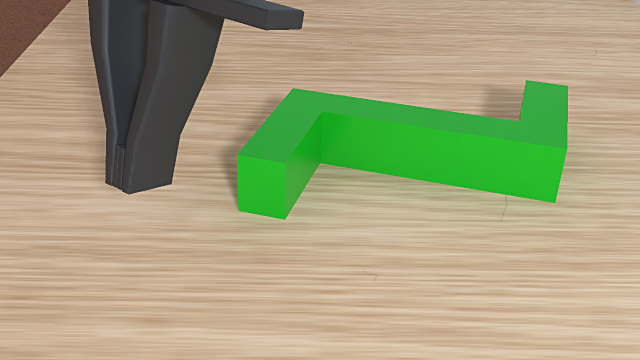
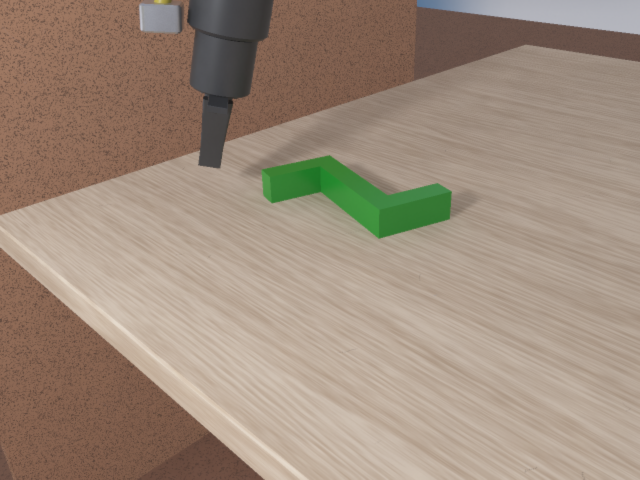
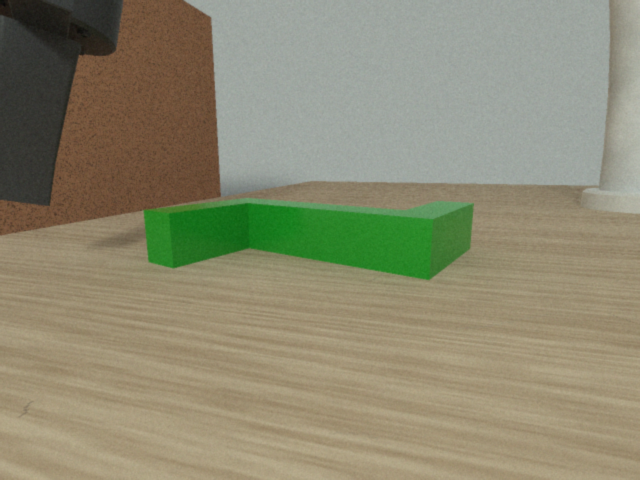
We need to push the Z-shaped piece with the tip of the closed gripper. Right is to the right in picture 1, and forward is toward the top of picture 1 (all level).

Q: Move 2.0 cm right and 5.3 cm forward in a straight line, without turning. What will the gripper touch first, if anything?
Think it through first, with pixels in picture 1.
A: Path of the gripper's tip: [139, 183] to [211, 121]
Height above the table: 3.6 cm to 3.6 cm
Nothing is in the way.
Answer: Nothing
